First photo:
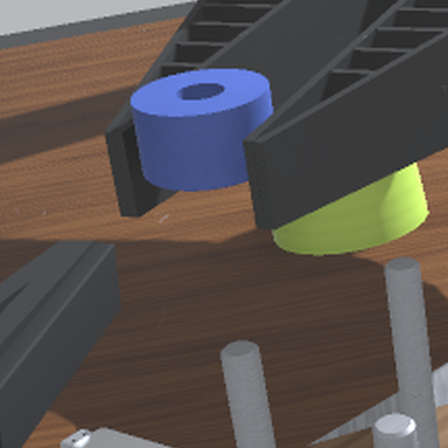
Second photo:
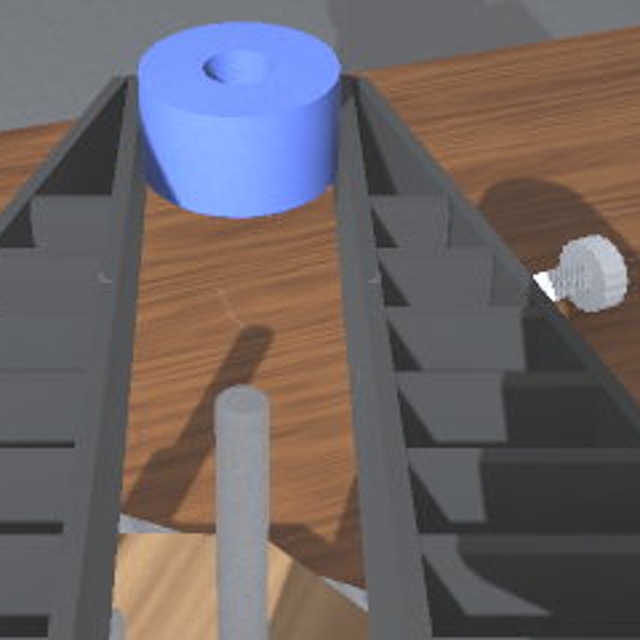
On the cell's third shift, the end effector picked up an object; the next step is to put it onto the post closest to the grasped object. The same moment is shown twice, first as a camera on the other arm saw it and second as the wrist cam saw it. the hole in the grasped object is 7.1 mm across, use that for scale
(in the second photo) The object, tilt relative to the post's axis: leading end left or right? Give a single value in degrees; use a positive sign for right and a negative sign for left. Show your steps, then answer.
Leading end at [240, 165]
10 mm back along its center line: [239, 78]
If it were straight, that would be at [240, 77]
The difference has a component of 1.4 px left
At about 10.25 px/mm, that's 1.4 / 10.25 = 0.1 mm
Its tail end leans asin(0.1 / 10) = 1° that way, so its leading end points right
Answer: 1
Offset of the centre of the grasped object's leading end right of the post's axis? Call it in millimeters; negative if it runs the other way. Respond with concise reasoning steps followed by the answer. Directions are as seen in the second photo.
Leading end at [240, 165], post at [242, 399]
Gap along the axis ≈ 30.1 mm
Pushed straight on, it lands at [240, 404]
Its miss has a component of 2.0 px left
Scale that way ≈ 9.18 px/mm
Offset = 2.0 / 9.18 = 0.2 mm
Answer: -0.2
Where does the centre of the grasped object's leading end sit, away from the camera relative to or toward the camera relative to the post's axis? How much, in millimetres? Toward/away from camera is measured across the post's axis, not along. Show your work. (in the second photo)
The second photo: leading end at [240, 165], post at [242, 399]
The first photo: leading end at [211, 164], post at [239, 348]
Let g be the gap along the axis, d the offset away from the second photo's camera, and s the offset to the right in the second photo
s ≈ -0.2 mm
In the second photo it looks 23.0 mm out along the axis: 0.78 g + 0.63 d = 23.0
In the first photo it looks 26.8 mm out along the axis: 0.88 g - 0.4 d + 0.26 s = 26.8
Solving: g = 30.1 mm, d = -0.8 mm
Answer: 0.8 mm toward
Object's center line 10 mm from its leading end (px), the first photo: [201, 99]
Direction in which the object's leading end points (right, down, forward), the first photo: [0.08, 0.89, 0.44]
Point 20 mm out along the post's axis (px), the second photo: [242, 245]
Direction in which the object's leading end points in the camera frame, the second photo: [0.01, 0.89, 0.46]
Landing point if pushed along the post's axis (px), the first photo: [243, 345]
